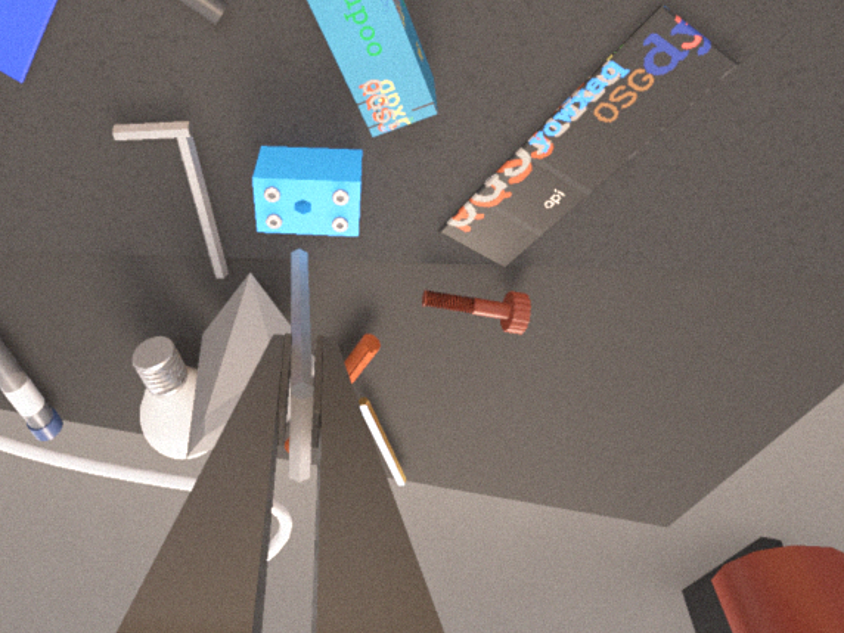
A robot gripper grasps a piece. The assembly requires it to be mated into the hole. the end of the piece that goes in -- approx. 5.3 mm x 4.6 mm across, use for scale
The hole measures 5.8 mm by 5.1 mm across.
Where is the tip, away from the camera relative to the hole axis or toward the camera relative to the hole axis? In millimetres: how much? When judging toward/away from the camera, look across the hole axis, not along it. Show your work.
Tip at (299, 256), hole at (303, 207)
Gap along the axis ≈ 13.3 mm
Pushed straight in, it lands at (303, 226)
Its miss has a component of 19.5 px away from the camera
Scale that way ≈ 2.6 px/mm
Offset = 19.5 / 2.6 = 7.5 mm
Answer: Away, 7.5 mm
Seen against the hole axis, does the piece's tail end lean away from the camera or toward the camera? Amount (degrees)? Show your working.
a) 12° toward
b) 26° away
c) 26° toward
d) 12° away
If it were straight, the piece would be seen about 42° from end-on
It's seen about 30° from end-on
Its tail end leans 42 - 30 = 12° toward the camera, so its tip points away from the camera
Answer: a
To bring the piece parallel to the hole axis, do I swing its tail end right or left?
Left
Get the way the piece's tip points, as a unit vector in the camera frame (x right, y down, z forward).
[-0.03, -0.48, 0.88]
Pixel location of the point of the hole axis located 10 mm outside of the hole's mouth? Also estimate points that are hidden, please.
(299, 228)
